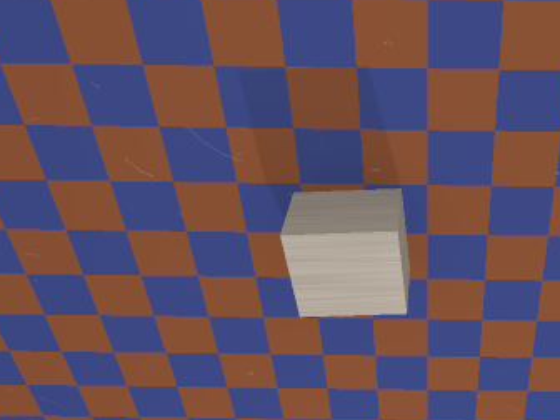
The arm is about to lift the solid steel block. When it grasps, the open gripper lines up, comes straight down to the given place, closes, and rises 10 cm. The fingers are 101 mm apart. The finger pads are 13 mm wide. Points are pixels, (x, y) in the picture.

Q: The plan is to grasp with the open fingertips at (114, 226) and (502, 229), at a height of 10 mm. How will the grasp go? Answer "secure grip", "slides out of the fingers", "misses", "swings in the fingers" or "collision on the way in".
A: secure grip
